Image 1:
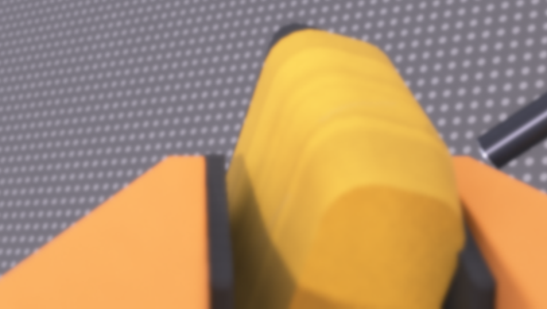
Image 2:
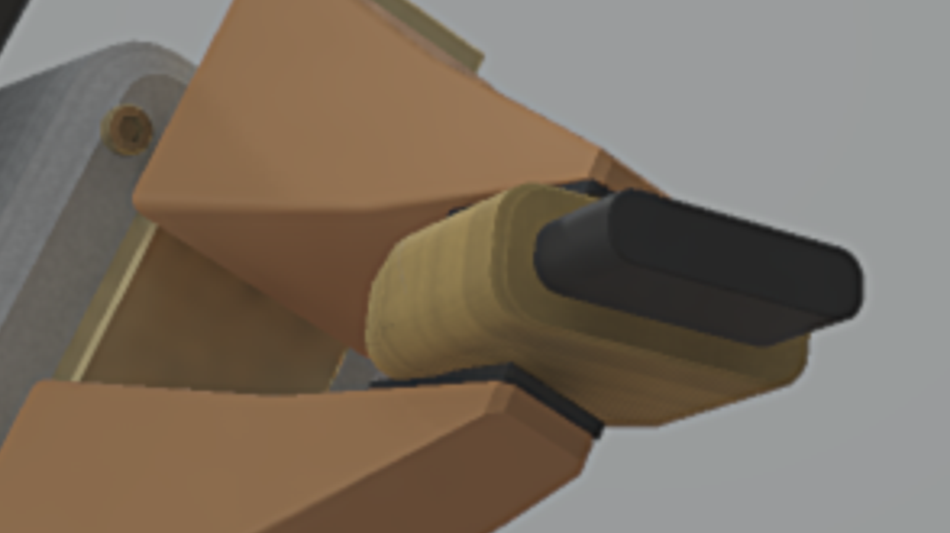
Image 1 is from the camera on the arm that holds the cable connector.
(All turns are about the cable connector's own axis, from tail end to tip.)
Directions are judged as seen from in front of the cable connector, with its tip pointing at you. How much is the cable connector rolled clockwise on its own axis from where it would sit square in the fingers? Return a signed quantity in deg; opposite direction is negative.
-17
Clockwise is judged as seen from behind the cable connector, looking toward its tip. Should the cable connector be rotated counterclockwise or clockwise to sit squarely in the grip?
counterclockwise
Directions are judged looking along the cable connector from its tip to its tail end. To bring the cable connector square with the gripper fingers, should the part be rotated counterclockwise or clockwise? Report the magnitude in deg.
clockwise, 17°
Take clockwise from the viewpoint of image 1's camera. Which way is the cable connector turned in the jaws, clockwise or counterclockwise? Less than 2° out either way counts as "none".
clockwise
